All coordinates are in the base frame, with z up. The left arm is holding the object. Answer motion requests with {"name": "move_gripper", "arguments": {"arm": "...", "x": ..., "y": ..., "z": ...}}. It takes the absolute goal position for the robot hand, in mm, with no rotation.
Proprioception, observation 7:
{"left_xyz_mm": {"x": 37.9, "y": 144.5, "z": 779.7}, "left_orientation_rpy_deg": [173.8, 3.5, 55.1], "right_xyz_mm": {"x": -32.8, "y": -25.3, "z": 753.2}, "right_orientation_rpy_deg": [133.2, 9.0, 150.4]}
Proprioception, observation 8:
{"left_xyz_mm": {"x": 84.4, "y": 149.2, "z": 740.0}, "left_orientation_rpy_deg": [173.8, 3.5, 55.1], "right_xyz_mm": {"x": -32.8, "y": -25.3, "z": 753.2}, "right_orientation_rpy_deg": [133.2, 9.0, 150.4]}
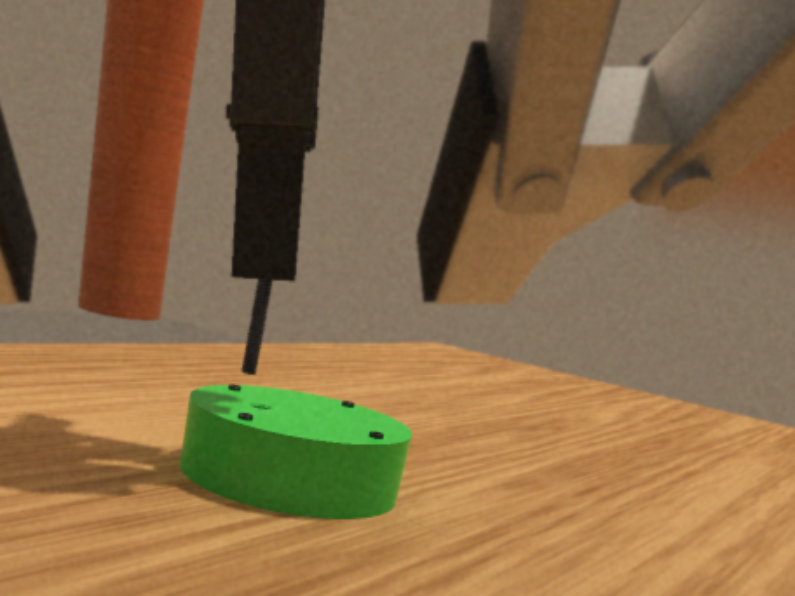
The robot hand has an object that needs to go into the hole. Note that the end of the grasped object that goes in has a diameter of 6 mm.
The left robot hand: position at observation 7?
{"x": 37.9, "y": 144.5, "z": 779.7}
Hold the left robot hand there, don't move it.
{"name": "move_gripper", "arguments": {"arm": "left", "x": 84.4, "y": 149.2, "z": 740.0}}
